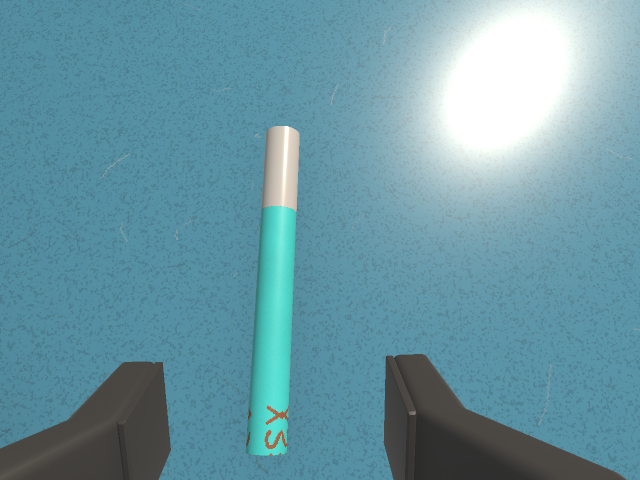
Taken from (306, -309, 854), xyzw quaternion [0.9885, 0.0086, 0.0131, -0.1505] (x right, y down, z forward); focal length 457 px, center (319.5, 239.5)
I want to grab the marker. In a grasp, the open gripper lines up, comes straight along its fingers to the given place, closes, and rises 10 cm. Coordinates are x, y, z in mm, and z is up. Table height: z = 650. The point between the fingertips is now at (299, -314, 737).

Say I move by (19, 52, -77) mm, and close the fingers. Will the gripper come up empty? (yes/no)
yes

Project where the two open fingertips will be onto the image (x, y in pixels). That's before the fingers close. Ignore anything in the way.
(276, 269) and (395, 267)

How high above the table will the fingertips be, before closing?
10 mm
